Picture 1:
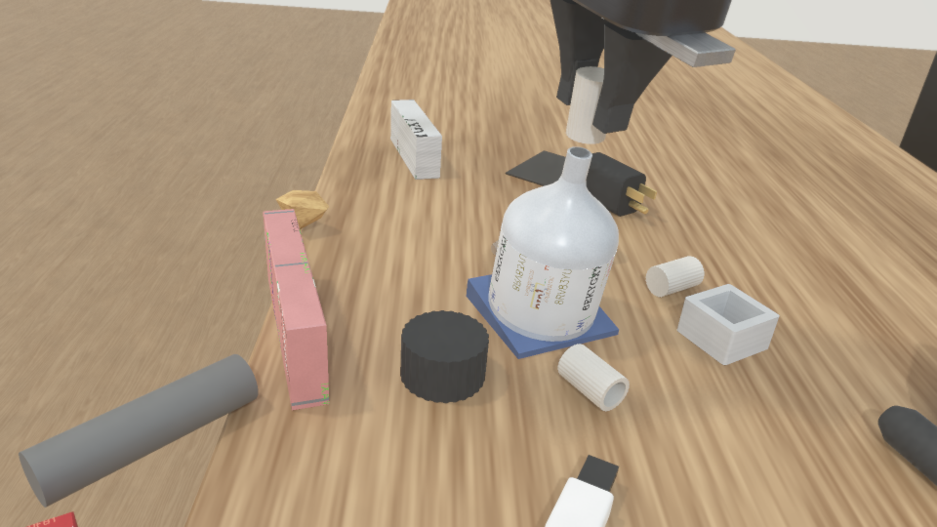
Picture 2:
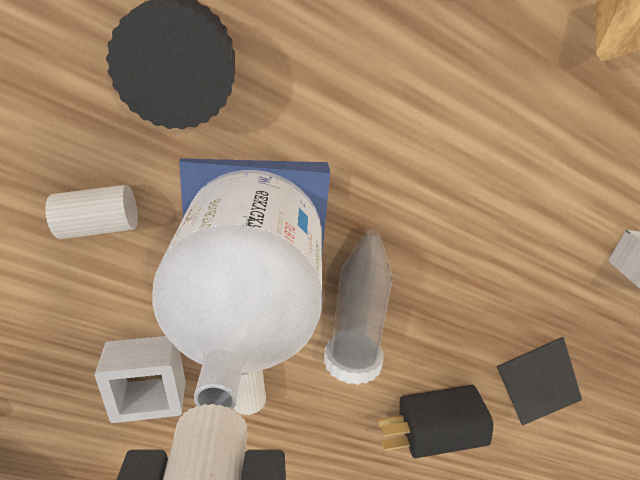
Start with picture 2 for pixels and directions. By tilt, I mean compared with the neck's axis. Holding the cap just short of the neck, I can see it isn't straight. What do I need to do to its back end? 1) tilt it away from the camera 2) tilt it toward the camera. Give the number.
1
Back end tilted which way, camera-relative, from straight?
Toward the camera.
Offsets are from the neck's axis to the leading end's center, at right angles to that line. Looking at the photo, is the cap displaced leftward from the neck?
No
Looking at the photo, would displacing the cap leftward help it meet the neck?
Yes
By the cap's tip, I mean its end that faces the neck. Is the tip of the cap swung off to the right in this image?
No.
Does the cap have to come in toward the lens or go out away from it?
in
